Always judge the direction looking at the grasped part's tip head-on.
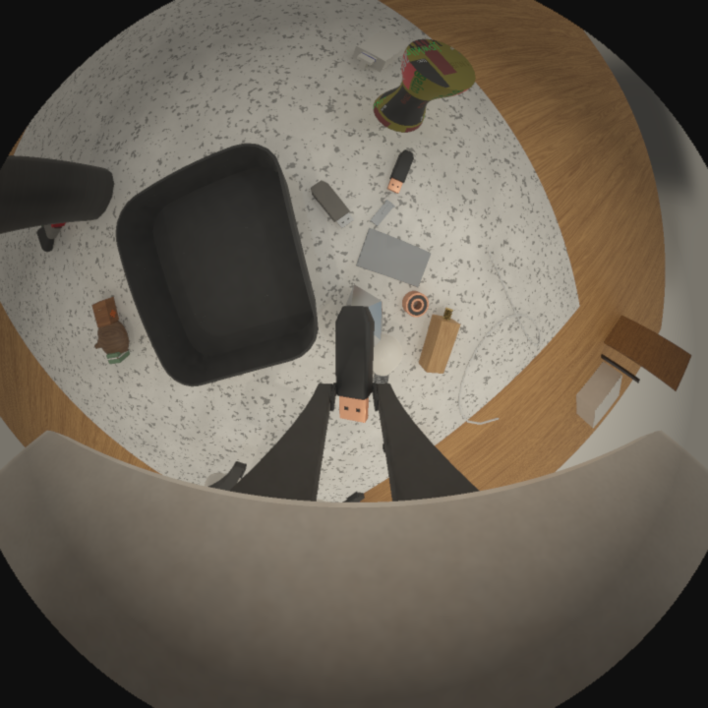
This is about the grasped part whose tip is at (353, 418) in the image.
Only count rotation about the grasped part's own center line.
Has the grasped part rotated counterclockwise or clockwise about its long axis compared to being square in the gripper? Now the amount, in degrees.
19° counterclockwise

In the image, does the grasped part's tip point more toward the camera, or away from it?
away
